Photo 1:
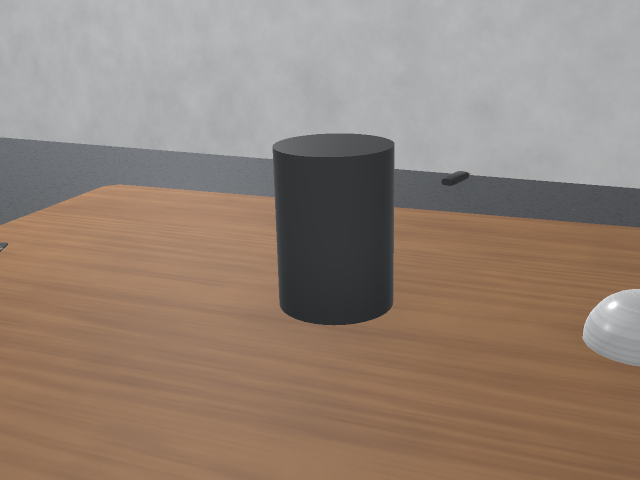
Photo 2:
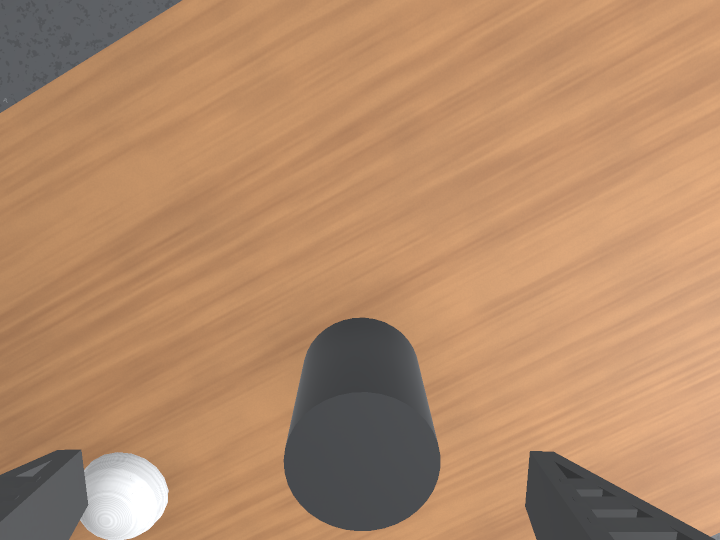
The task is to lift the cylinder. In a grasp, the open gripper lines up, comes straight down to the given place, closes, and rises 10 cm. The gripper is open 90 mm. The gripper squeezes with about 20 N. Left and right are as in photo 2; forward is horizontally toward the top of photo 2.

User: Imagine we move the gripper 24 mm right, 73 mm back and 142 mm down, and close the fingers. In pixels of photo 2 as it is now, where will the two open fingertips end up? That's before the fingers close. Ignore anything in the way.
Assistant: [290, 436] and [484, 437]

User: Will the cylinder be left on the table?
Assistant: No

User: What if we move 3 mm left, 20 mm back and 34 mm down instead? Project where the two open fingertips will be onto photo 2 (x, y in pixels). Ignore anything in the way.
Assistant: [138, 466] and [475, 467]
